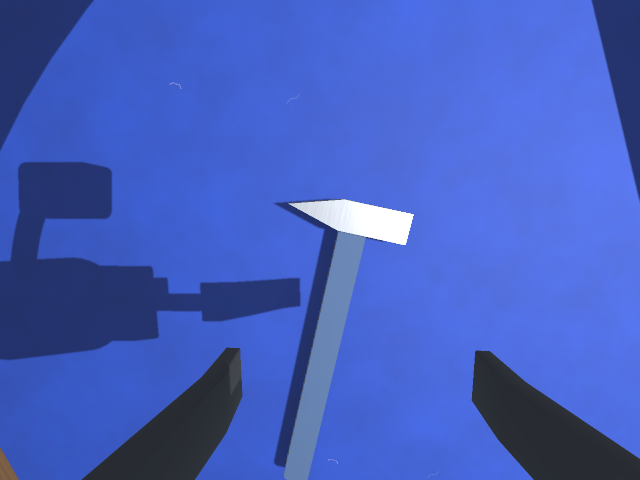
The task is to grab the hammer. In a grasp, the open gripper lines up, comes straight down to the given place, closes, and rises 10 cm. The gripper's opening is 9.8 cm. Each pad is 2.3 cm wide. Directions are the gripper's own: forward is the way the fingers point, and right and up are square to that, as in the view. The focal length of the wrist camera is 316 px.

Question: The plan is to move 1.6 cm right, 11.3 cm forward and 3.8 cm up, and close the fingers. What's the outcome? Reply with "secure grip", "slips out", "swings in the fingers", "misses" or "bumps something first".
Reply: misses
